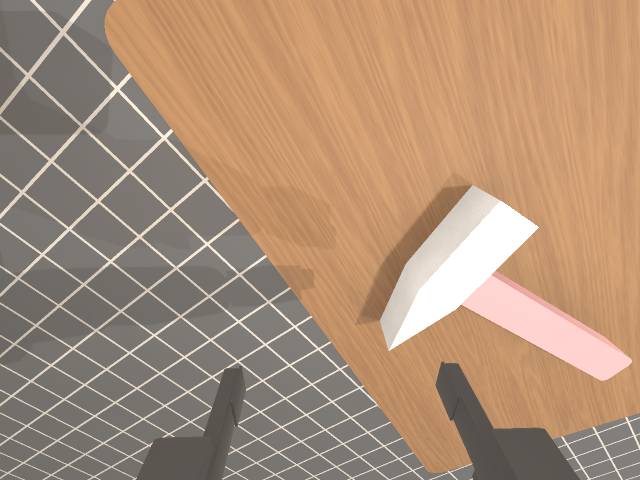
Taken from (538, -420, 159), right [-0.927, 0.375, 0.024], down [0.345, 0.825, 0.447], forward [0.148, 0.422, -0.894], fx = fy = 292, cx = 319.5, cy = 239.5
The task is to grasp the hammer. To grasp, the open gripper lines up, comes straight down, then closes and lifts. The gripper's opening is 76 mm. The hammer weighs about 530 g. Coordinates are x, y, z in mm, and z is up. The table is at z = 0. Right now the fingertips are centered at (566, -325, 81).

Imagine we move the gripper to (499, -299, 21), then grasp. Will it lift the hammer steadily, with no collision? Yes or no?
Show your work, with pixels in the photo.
Open fingertips: (391, 284) and (521, 281)
Their height above the table: 21 mm
Way in: clear.
The fingers overlap it by 6 mm from their tips.
Width at the pads: 36 mm
Once gripped, the pads press on it about 10° from head-on.
Weight: about 530 g
Center of mass: (457, 269), 11 mm horizontally from the middle of where it's gripped
The pads can hold that.
Answer: Yes

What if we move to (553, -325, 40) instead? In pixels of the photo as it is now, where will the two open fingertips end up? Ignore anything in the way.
(282, 302) and (431, 299)

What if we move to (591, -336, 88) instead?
(162, 396) and (371, 391)

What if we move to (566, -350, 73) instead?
(216, 318) and (416, 315)

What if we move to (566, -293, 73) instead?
(281, 407) and (445, 403)
